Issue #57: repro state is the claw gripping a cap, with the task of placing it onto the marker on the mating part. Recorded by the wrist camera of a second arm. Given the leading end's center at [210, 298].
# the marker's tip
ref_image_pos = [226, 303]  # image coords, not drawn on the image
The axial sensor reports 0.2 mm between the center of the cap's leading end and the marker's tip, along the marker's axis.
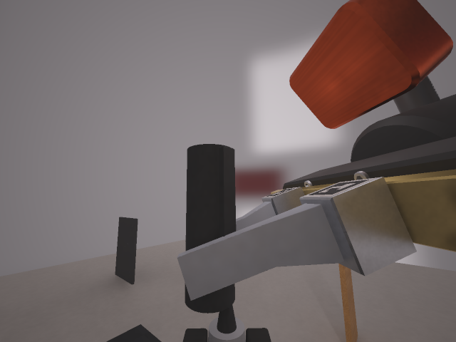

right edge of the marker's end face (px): [232, 303]
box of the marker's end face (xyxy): [220, 300, 232, 306]
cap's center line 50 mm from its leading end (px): [210, 168]
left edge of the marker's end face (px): [220, 303]
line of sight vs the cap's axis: 64.0°
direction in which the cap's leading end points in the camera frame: [0.01, 0.99, -0.13]
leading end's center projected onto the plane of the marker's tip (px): [210, 299]
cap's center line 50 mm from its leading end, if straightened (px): [210, 168]
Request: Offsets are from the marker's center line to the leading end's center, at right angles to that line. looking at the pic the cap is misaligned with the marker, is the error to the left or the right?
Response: to the left
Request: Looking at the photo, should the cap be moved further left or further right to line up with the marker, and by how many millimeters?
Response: Further right, 6.0 mm
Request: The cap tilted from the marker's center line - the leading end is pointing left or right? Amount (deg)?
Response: 0.0°
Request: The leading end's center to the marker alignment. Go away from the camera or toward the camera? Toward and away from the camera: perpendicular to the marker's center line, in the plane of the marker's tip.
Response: toward
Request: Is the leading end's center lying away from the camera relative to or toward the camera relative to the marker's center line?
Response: away
